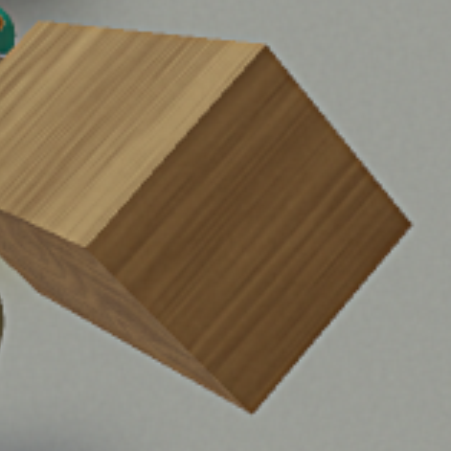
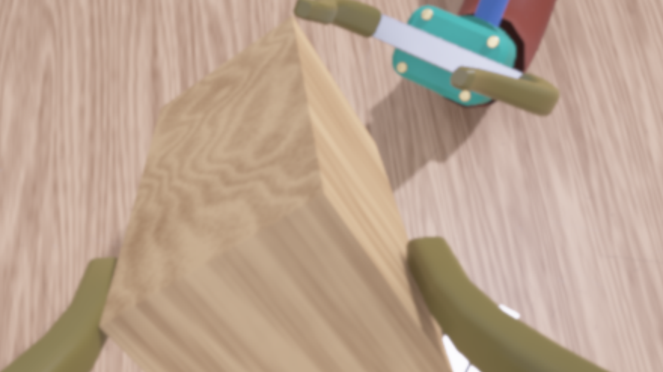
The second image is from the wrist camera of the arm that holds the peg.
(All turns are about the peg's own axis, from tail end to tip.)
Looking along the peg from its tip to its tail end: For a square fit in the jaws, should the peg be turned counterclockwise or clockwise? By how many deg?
Counterclockwise, 31°
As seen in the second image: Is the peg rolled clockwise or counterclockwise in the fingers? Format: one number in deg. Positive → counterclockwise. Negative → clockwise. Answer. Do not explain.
31
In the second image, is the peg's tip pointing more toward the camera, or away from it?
Away
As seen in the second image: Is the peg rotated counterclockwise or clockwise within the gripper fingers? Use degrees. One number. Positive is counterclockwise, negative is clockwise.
31
